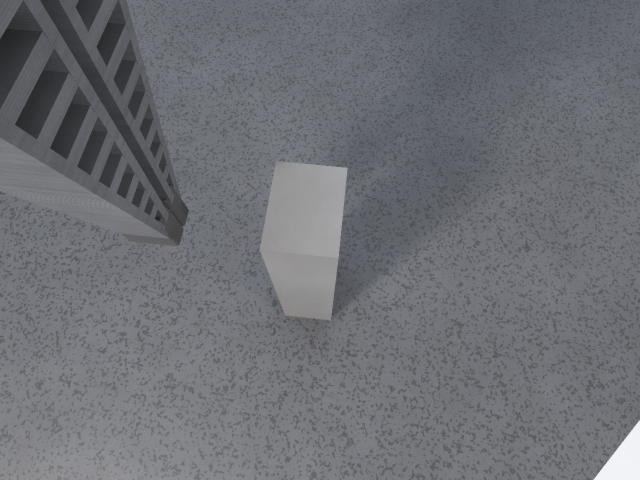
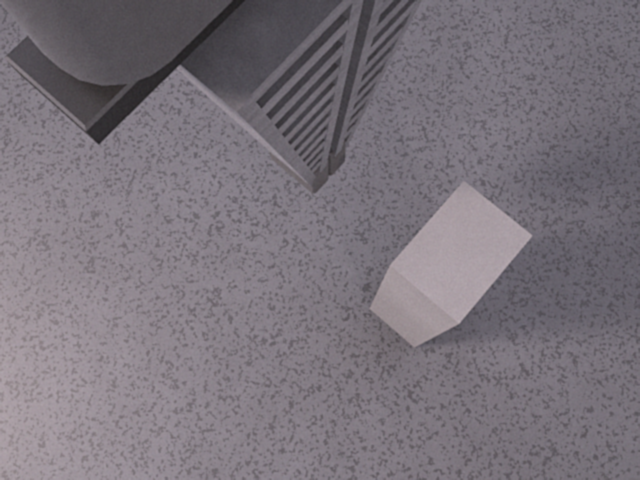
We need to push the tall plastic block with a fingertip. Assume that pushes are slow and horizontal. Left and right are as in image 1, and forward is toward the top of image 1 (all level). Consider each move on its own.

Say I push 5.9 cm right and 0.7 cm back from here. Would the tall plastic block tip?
Yes

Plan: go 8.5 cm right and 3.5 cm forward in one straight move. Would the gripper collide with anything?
Yes

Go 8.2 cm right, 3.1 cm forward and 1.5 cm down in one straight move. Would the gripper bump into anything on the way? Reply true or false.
true

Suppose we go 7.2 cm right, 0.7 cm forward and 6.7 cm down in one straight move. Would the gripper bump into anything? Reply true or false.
true
